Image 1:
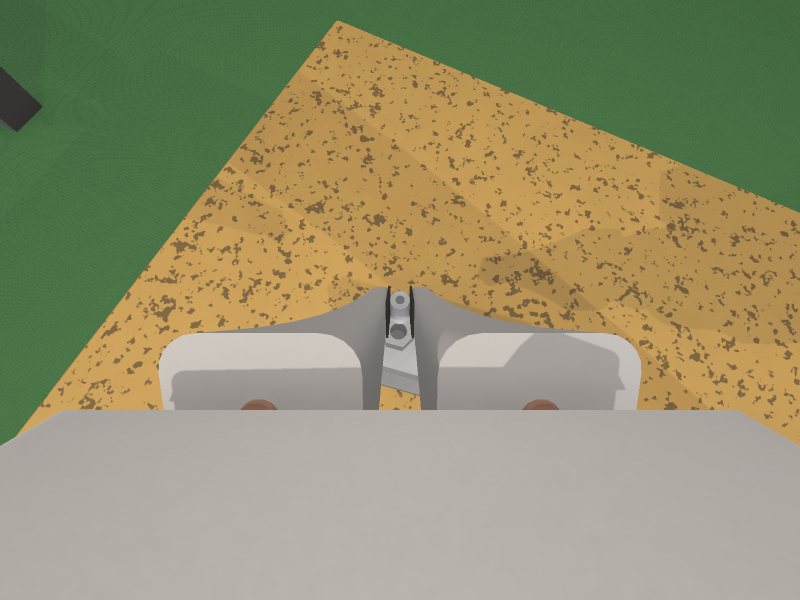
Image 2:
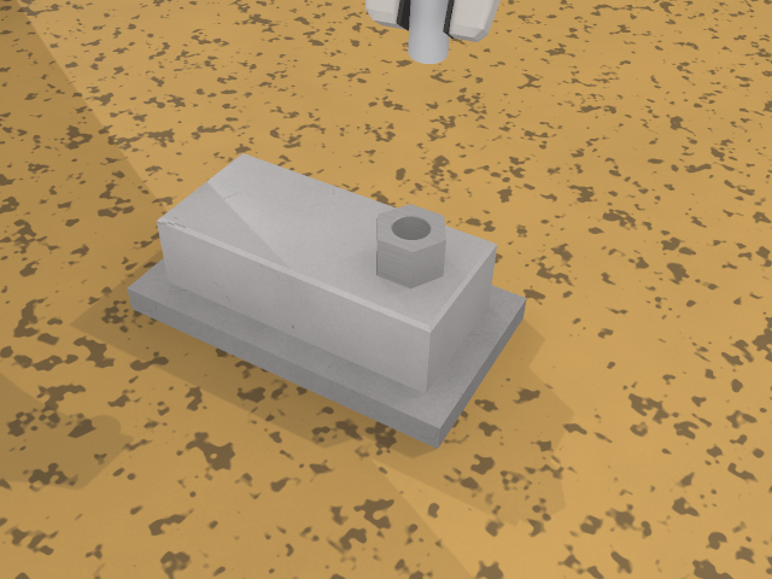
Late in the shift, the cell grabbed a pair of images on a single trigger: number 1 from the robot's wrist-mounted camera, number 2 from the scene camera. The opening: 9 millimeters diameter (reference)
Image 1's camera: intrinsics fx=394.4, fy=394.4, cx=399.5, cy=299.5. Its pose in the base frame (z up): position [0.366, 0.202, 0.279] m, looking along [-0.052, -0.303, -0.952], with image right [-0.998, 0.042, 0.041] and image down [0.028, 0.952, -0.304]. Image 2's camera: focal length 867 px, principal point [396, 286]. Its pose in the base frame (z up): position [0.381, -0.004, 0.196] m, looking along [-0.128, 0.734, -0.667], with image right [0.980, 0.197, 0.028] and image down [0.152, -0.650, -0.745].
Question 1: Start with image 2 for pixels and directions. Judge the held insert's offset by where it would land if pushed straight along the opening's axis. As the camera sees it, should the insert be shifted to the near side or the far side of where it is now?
the near side
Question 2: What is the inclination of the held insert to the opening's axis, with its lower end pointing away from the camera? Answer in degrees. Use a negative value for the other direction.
8.0
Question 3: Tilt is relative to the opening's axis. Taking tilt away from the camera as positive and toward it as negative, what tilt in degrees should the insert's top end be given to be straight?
+8.0°
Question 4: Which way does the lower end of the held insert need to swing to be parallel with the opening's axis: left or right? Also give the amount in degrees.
0.8° right
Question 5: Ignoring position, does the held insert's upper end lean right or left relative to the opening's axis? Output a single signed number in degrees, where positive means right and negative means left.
0.8
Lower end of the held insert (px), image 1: [400, 315]
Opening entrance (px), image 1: [398, 331]
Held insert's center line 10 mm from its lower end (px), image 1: [400, 305]
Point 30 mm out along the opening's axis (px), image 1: [400, 316]
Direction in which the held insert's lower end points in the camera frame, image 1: [0.00, 0.43, 0.90]
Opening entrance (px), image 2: [411, 227]
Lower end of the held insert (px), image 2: [427, 52]
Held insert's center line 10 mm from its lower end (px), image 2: [431, 8]
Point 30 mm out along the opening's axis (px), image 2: [417, 114]
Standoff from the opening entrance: 43 mm
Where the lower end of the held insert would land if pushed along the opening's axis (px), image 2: [418, 220]
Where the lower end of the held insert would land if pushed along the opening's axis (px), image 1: [396, 336]
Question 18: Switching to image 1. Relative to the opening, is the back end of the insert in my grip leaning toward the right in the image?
No
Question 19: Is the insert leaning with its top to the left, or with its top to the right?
Top to the left
